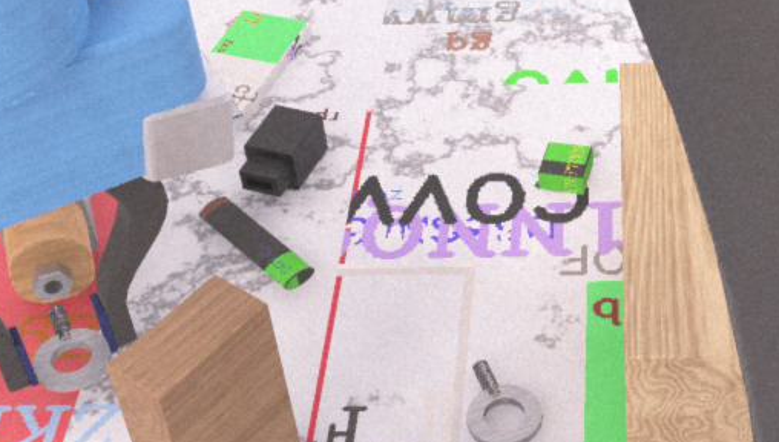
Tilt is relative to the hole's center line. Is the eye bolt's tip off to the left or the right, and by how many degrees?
The left, 6°
